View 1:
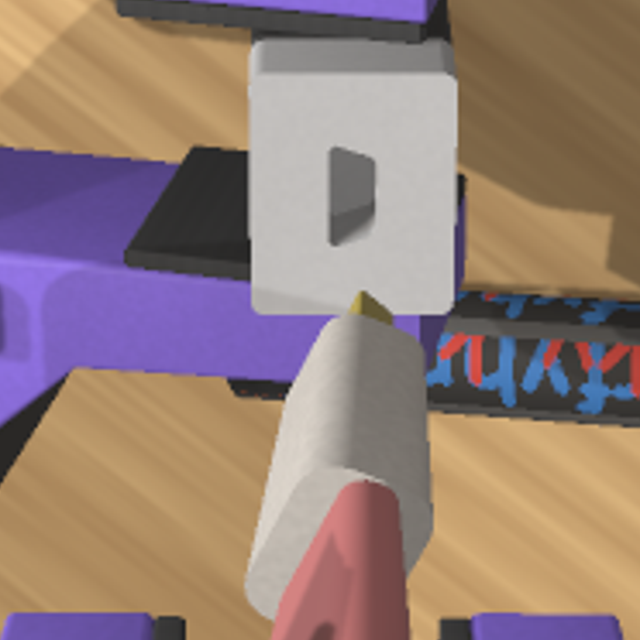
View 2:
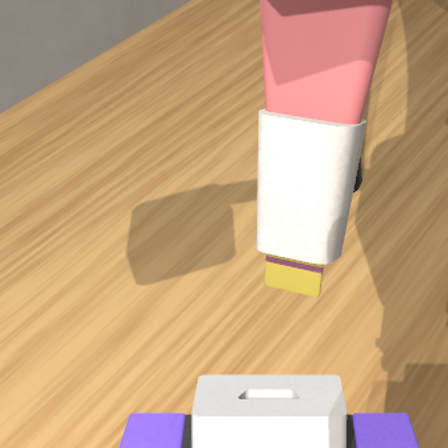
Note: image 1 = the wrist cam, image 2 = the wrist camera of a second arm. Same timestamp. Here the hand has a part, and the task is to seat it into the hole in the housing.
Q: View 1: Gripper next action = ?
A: Tilt the part's rear end 4 deg right and 5 deg to the near side, pivoting on its tip. Roll it 23 deg counterclockwise, as seen from its rear end. Move the part 3 mm to the near side. Then slide it straight in.
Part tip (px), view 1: (358, 338)
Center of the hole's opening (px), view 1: (352, 197)
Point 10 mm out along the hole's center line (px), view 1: (354, 261)
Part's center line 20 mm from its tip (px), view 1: (341, 522)
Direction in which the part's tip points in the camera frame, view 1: [0.08, -0.48, 0.87]
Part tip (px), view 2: (295, 288)
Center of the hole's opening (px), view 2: (269, 394)
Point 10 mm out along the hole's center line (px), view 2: (269, 323)
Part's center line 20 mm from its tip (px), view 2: (309, 141)
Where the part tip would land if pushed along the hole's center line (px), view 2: (294, 393)
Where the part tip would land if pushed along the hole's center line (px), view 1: (354, 238)
